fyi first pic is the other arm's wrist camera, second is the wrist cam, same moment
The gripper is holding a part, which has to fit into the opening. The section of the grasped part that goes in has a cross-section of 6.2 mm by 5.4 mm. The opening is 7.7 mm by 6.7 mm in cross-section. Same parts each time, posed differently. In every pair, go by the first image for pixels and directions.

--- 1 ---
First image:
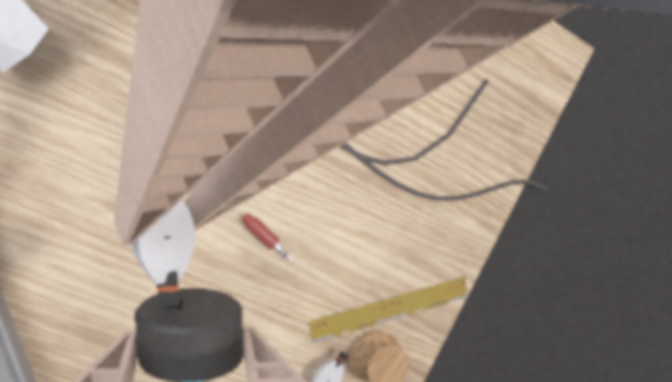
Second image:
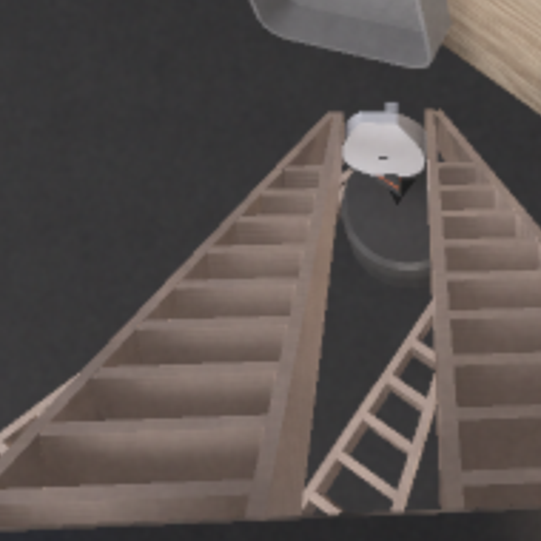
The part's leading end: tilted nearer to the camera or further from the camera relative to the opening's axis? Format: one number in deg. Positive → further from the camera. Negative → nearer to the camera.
0.2

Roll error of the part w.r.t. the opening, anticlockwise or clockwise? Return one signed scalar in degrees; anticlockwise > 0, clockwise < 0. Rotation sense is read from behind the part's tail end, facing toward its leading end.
29.5

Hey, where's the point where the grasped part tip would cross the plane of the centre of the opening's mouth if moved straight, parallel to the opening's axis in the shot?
x=170, y=304

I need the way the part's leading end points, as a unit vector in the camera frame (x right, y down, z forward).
[0.05, 0.92, 0.40]

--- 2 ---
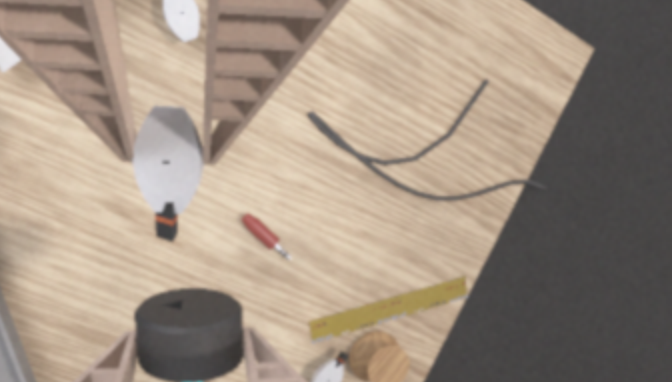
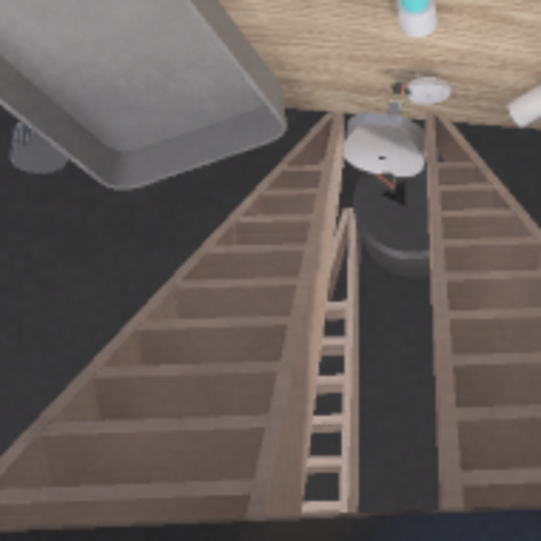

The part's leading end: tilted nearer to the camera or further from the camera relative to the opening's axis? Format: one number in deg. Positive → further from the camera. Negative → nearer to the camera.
2.6

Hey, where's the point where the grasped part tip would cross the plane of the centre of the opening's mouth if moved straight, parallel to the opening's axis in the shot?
x=173, y=313

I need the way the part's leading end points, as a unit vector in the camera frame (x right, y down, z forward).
[-0.04, 0.91, 0.42]
